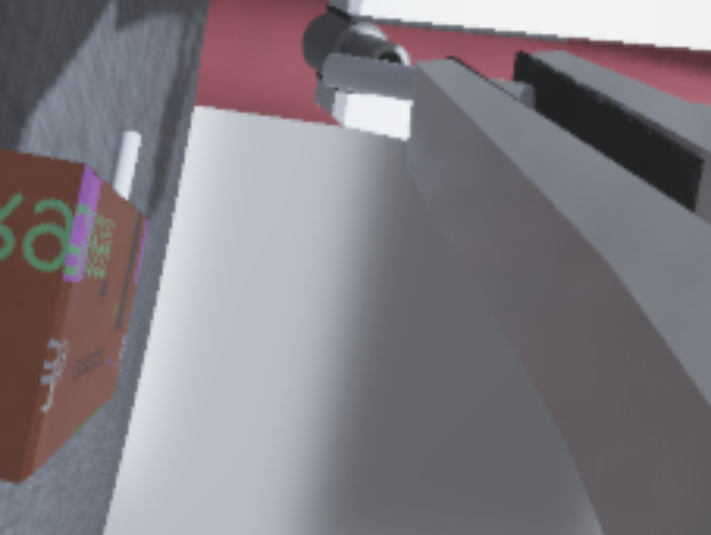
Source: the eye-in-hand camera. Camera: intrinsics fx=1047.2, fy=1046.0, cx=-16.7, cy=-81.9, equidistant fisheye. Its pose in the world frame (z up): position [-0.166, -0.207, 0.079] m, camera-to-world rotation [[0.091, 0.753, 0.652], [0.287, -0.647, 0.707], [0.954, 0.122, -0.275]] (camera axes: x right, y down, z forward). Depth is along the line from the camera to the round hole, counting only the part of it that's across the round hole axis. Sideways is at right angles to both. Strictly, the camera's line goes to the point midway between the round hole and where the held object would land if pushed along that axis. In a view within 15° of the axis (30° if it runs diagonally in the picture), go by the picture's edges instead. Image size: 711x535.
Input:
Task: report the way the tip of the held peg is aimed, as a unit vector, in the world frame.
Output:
[0.47, 0.47, -0.75]

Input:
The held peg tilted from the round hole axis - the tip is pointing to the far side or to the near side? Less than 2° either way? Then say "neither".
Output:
near side

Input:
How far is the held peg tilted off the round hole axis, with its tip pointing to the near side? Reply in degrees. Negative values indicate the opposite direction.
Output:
25

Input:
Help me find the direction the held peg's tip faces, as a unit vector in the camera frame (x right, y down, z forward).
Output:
[-0.54, -0.04, 0.84]

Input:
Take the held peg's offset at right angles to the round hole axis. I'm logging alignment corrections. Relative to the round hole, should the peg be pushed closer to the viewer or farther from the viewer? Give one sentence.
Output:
It should be pushed farther from the viewer.

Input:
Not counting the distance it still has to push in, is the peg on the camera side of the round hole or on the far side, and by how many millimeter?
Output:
On the camera side, 10 mm.

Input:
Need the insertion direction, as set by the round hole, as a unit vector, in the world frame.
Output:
[0.60, 0.71, -0.37]

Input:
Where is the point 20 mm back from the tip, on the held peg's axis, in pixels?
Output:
(442, 89)

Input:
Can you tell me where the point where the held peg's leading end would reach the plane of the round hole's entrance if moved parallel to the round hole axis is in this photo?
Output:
(328, 67)

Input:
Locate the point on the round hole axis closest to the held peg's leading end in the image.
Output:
(392, 69)

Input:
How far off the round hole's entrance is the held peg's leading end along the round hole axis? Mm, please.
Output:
1 mm

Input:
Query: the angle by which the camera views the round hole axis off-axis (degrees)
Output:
30

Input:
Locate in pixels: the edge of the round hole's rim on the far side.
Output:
(402, 73)

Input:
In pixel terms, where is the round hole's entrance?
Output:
(389, 67)

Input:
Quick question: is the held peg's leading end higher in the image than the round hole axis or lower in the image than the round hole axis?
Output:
lower

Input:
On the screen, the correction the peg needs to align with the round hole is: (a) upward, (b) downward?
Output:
(a) upward

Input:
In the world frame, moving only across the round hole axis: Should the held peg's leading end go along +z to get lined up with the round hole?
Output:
yes

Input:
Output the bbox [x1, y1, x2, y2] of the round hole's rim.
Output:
[373, 50, 403, 84]

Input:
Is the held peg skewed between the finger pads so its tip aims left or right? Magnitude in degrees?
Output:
32° left
